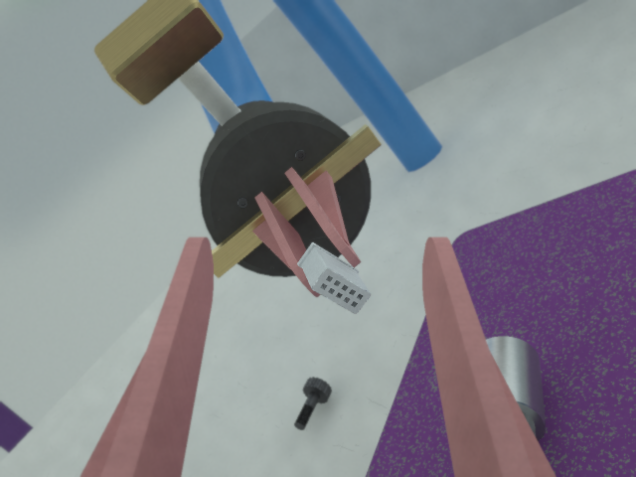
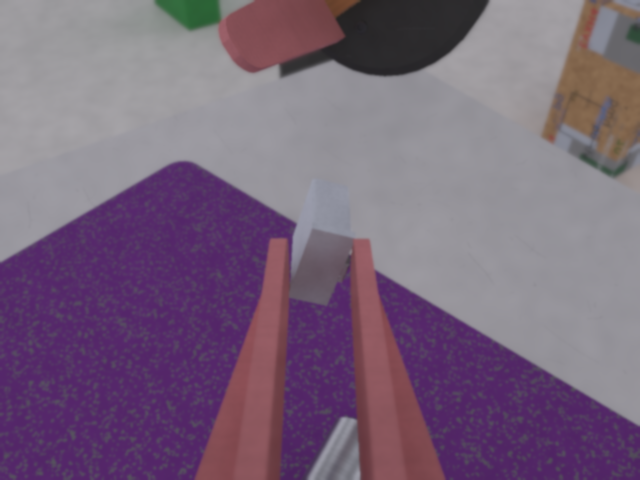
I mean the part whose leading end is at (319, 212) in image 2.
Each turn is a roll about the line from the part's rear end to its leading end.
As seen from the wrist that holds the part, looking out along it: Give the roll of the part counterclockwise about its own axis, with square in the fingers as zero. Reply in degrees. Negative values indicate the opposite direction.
-17
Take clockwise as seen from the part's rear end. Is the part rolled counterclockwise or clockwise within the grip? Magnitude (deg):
Clockwise, 17°
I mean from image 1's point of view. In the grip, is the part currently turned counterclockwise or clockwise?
Counterclockwise
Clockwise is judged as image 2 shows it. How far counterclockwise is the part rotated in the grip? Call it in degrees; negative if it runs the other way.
-17
